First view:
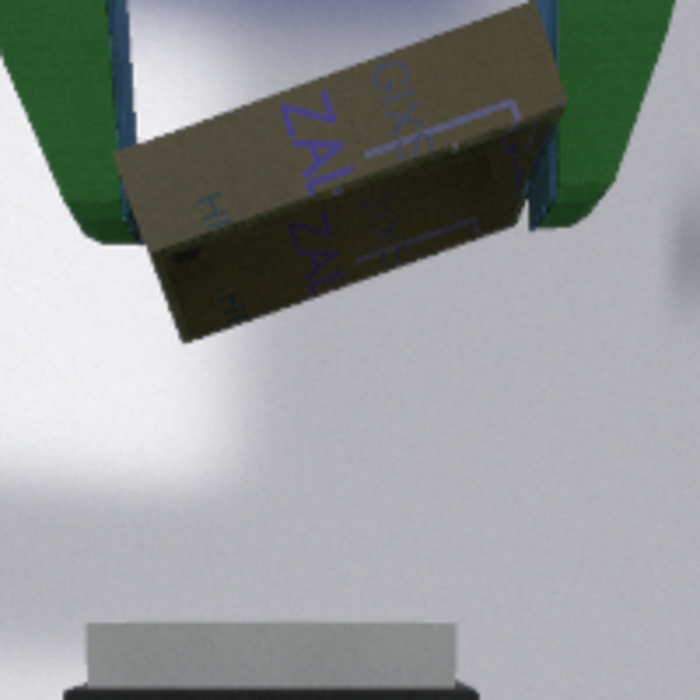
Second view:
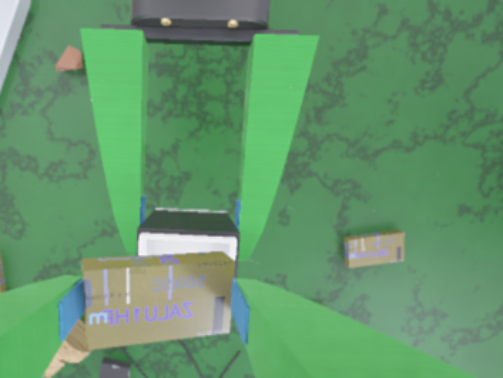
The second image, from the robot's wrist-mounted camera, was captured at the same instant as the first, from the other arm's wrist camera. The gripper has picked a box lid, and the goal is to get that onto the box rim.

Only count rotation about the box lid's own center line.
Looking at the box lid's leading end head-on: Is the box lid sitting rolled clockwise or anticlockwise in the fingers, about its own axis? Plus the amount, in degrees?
0.7° anticlockwise

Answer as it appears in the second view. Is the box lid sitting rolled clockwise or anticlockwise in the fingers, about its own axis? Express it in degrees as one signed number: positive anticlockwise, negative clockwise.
-0.7
